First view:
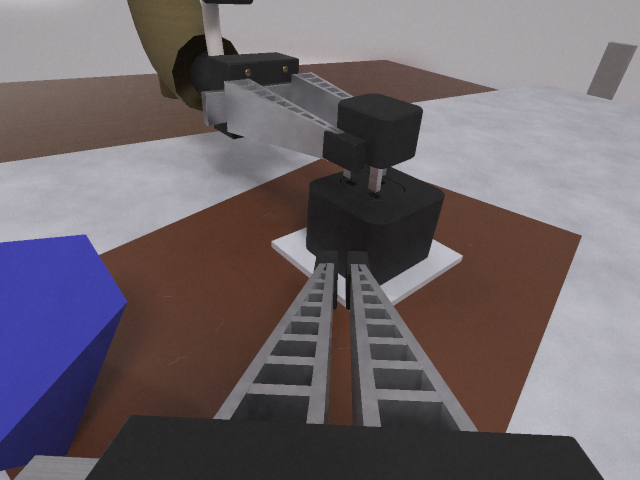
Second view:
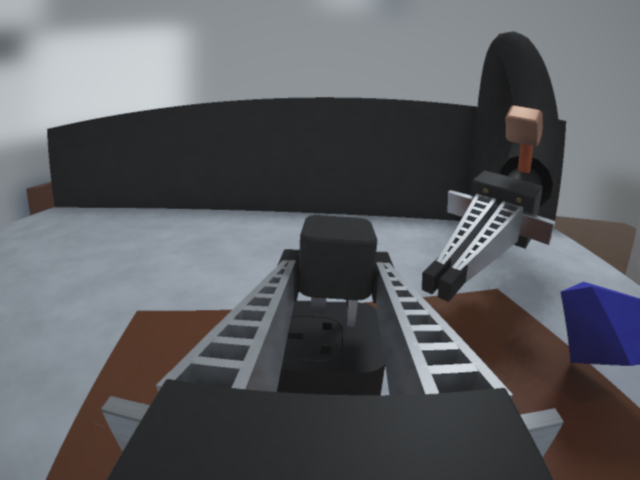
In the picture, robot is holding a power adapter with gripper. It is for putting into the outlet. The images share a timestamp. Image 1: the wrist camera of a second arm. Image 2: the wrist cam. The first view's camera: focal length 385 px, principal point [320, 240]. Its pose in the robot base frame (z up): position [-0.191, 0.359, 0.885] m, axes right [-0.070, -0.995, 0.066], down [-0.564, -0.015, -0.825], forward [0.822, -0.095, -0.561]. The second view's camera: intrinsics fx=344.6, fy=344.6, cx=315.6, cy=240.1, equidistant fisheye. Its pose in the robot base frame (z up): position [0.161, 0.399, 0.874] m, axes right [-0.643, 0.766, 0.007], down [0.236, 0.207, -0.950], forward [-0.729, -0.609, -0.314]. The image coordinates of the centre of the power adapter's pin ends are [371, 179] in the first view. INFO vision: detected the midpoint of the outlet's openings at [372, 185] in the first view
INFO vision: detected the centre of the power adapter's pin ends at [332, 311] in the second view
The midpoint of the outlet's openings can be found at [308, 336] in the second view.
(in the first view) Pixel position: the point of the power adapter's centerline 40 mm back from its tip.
[378, 117]

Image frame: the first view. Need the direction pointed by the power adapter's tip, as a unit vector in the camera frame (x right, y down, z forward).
[-0.03, 0.81, 0.58]

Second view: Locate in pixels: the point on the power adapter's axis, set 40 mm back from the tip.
[337, 240]

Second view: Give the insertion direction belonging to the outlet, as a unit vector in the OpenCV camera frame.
[-0.01, 0.95, 0.31]

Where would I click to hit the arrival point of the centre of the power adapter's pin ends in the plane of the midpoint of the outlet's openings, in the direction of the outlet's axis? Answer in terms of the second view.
[331, 328]

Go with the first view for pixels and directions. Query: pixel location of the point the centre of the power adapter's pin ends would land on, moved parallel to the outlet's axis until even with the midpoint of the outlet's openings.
[369, 194]

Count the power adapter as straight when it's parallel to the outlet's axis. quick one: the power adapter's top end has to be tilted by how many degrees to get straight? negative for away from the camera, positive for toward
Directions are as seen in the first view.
-2°

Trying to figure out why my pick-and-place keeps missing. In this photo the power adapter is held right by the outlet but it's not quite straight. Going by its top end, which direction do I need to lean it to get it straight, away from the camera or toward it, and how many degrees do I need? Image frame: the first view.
Away from the camera, 2°

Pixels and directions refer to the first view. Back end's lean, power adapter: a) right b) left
b

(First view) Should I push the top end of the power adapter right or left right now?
Right

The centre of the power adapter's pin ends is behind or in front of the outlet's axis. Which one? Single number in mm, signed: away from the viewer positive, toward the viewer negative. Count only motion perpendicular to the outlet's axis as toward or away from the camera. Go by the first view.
-14.5

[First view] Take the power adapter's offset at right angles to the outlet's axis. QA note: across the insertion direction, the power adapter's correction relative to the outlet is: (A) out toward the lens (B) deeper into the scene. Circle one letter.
B

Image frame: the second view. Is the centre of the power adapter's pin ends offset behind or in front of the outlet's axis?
behind

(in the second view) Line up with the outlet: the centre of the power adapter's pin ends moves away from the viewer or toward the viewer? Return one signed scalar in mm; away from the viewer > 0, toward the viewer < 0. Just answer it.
-7.7
